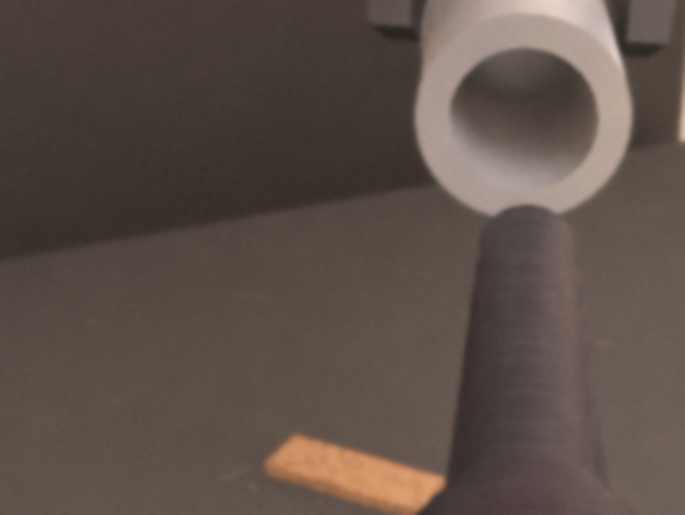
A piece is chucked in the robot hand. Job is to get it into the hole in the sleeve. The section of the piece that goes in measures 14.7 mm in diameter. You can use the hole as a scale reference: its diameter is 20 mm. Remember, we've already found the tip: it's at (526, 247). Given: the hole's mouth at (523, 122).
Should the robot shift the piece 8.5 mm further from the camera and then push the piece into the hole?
No. That move goes the wrong way. Move the piece 8.5 mm nearer to the camera. Then guide it straight in.

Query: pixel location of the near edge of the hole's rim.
(520, 47)

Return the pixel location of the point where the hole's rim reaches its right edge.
(598, 118)

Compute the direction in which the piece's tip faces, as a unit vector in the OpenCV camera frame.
[0.02, -0.61, 0.79]

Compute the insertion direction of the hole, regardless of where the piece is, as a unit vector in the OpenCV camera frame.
[0.00, -0.60, 0.80]

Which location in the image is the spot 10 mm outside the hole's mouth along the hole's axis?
(524, 154)

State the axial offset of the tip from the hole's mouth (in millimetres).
18.5

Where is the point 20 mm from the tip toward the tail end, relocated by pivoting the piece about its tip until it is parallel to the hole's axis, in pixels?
(530, 338)

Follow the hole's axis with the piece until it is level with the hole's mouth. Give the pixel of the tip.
(524, 181)
